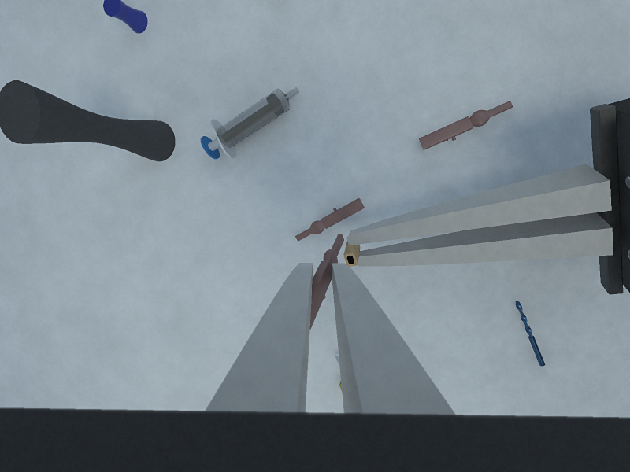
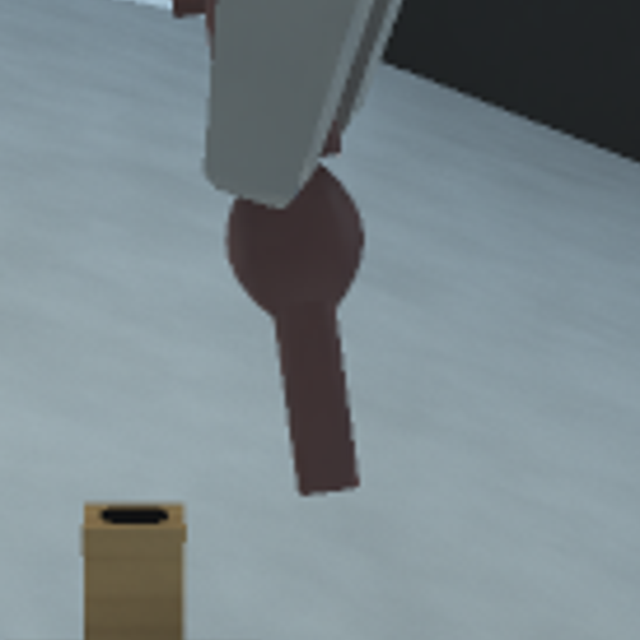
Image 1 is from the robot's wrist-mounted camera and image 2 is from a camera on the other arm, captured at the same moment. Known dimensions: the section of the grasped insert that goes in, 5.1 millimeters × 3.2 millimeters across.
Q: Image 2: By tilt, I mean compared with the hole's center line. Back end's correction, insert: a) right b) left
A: a
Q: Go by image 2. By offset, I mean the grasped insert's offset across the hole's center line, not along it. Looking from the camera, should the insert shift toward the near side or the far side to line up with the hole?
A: Near side
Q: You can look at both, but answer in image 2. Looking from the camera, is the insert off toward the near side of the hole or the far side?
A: Far side
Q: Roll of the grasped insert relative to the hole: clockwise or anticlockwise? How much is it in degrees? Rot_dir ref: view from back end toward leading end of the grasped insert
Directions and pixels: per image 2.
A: Unclear from this view: probably between 24° clockwise and 3° anticlockwise. A closer look or another angle would help.
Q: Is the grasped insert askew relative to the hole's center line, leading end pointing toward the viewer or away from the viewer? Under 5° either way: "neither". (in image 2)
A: toward
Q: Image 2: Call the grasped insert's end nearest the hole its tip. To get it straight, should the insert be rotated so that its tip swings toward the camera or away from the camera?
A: Away from the camera
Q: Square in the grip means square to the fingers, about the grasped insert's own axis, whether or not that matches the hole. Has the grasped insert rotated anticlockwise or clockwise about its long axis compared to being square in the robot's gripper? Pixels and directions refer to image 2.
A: anticlockwise
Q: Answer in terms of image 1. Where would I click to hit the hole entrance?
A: (350, 260)
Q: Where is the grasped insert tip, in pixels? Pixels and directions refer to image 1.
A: (341, 237)
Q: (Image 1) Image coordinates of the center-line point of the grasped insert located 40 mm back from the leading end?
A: (319, 285)
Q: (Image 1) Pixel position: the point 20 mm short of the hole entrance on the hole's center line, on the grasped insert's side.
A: (347, 277)
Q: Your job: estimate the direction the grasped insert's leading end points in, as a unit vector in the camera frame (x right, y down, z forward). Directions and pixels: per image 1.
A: [0.32, -0.57, 0.76]
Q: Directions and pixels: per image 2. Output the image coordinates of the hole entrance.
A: (133, 515)
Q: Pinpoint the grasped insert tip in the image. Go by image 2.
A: (328, 489)
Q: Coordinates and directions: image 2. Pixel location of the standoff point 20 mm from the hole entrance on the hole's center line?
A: (134, 281)
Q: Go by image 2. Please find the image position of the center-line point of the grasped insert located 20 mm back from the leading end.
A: (295, 250)
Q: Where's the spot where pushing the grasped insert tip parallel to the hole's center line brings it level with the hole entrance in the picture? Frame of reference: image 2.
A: (327, 513)
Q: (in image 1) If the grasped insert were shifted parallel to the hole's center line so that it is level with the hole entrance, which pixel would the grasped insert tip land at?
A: (341, 236)
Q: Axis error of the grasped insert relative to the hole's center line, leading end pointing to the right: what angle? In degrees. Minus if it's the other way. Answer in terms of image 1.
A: 6
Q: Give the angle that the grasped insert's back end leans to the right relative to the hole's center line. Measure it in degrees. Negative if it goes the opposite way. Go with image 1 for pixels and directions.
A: -6
